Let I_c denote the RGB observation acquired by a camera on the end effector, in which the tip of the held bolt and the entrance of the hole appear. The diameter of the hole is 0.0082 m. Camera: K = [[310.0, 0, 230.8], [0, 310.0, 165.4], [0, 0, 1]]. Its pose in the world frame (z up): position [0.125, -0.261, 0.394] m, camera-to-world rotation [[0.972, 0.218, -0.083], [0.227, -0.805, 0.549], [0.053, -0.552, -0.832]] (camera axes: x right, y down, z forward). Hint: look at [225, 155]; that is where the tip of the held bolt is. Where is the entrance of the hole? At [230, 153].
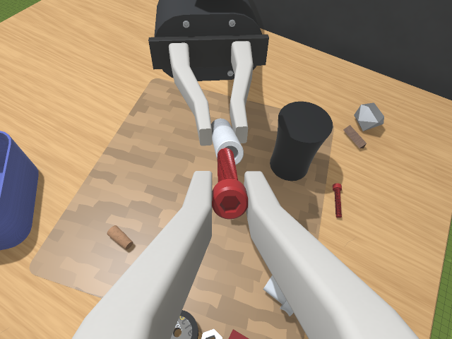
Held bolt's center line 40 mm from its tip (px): [229, 192]
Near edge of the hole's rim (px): [227, 146]
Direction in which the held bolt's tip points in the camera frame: [-0.05, -0.37, 0.93]
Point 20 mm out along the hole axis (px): [235, 168]
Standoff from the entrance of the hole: 2.3 mm
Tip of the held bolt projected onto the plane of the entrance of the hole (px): [224, 153]
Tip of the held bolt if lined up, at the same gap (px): [230, 155]
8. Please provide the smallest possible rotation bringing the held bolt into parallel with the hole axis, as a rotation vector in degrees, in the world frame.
[-1, 2, 4]
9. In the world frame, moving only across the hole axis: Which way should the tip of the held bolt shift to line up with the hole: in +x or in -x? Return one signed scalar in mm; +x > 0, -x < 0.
2.4
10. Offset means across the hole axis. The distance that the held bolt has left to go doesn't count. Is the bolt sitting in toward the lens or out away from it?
in
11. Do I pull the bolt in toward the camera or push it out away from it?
Push it out away from the camera, 0.9 mm.
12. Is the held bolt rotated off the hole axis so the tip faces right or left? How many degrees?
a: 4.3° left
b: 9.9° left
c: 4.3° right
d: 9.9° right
c
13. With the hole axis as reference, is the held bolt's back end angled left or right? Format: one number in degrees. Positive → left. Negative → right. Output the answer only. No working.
4.3
